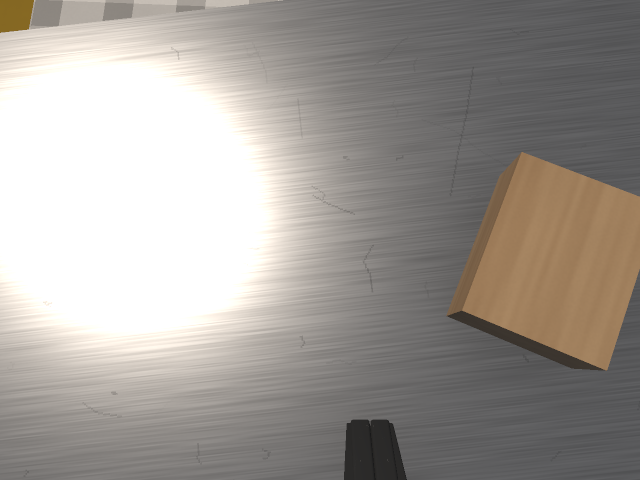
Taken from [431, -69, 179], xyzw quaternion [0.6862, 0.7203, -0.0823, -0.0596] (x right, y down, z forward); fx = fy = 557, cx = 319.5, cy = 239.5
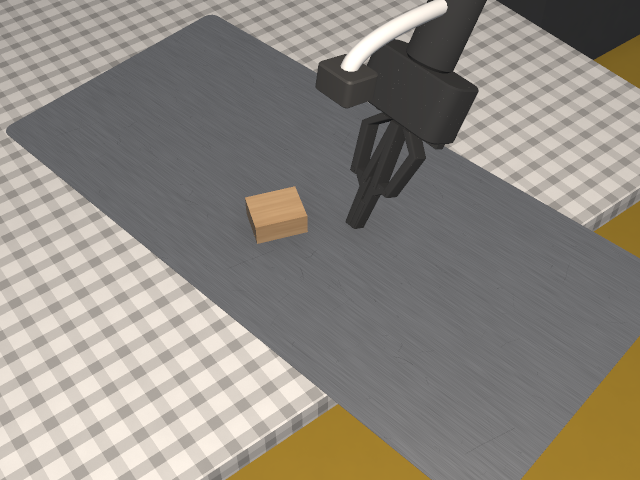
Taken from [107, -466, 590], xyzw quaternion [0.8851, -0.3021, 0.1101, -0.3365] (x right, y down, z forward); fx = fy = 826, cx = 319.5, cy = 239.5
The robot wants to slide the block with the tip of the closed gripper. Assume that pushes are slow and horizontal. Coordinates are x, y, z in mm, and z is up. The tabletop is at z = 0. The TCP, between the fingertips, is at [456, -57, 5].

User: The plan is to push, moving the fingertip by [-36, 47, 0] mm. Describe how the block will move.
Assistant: It slides, and turns counterclockwise by about 10° (seen from above).

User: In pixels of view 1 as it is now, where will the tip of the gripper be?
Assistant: [525, 326]

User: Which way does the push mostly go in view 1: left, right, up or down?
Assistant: right
